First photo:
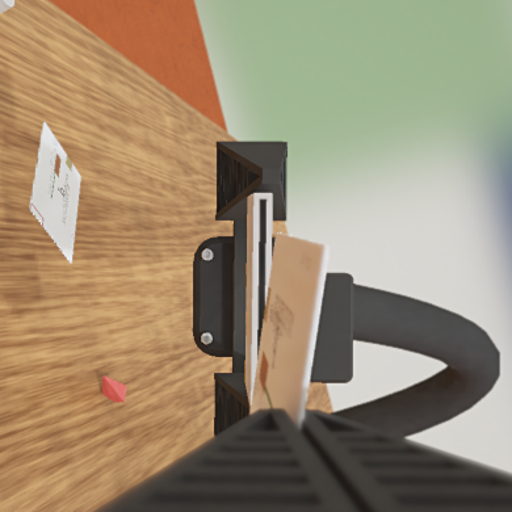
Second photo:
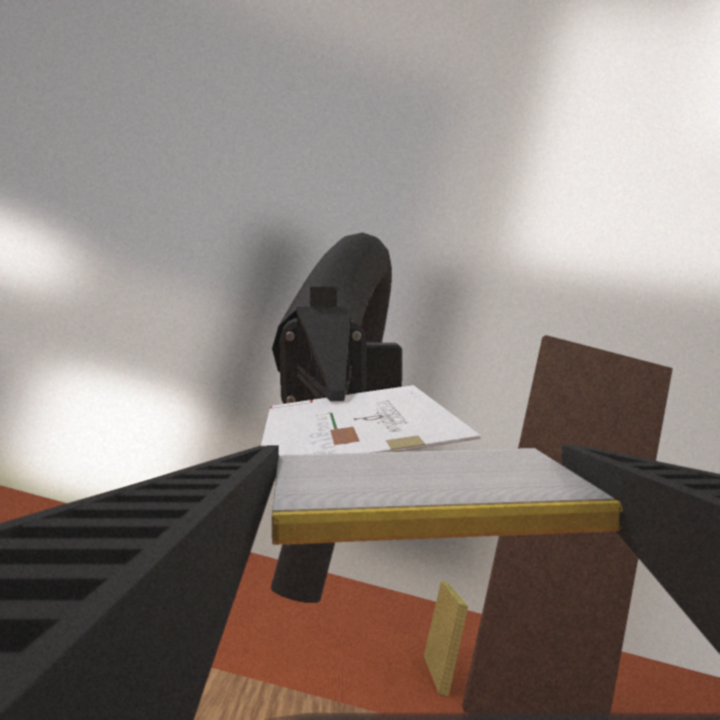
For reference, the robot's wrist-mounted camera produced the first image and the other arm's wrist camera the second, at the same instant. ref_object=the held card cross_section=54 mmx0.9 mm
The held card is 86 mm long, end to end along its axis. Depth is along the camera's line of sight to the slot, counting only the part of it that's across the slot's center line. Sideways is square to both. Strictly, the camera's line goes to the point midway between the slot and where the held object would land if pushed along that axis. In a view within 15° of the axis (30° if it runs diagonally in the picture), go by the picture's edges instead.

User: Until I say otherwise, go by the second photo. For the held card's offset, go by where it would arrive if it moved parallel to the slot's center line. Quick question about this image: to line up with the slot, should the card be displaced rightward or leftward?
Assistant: It should be displaced rightward.

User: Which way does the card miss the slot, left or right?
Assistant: left

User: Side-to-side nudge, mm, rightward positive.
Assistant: 7 mm
